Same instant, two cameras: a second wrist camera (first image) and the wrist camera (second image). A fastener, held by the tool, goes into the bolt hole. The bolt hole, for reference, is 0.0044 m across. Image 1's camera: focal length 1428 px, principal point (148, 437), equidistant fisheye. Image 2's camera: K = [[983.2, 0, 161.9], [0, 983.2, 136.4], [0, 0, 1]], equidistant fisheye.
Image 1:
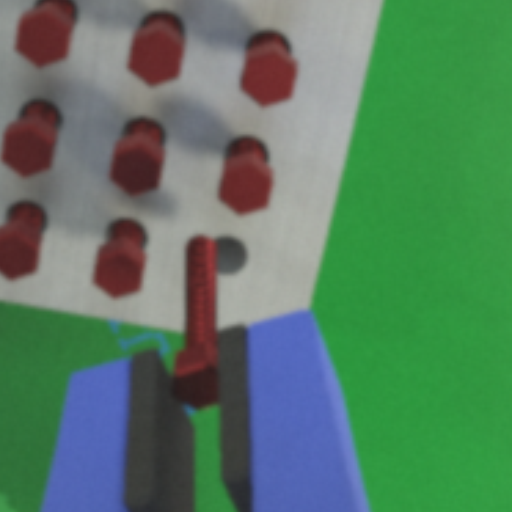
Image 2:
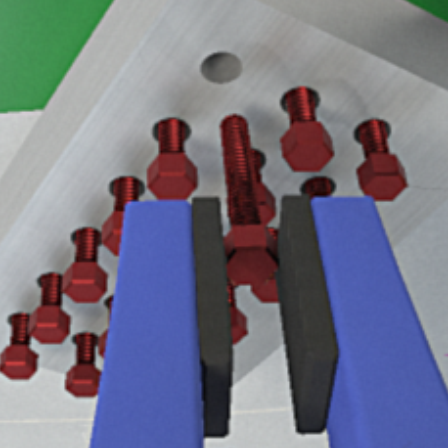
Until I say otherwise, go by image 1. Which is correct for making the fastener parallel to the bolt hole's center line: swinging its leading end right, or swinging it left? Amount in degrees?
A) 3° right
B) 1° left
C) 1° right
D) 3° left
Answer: A

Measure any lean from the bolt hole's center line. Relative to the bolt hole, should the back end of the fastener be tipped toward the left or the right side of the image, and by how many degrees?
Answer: Toward the left side, 3 degrees

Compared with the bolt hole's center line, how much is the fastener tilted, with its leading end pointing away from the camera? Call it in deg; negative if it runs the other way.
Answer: -8

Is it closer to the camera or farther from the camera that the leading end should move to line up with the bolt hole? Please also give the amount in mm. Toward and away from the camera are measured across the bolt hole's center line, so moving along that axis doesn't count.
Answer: Farther, 2.9 mm

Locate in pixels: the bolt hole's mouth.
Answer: (225, 255)

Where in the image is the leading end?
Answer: (200, 246)

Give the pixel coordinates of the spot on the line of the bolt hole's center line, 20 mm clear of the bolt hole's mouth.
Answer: (219, 357)

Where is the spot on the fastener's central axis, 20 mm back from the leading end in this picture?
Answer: (200, 382)

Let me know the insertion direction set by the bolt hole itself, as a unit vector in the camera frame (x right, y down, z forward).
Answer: [0.07, -0.54, 0.84]

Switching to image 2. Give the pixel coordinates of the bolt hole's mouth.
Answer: (221, 68)

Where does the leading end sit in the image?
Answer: (233, 124)

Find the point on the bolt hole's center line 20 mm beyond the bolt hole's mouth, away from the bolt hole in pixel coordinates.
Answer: (232, 218)

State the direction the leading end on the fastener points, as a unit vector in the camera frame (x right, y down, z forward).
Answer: [-0.01, -0.59, 0.80]

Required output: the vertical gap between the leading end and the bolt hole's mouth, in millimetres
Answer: 4.6 mm

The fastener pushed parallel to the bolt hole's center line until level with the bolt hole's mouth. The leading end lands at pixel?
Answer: (231, 94)

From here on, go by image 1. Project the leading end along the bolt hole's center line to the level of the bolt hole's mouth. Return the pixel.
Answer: (202, 226)

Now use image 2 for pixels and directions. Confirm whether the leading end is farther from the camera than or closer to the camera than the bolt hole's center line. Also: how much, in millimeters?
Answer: Farther, 3.8 mm

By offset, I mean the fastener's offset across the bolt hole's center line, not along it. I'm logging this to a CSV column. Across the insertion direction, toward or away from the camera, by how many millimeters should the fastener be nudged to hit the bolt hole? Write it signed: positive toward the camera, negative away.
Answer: 3.8
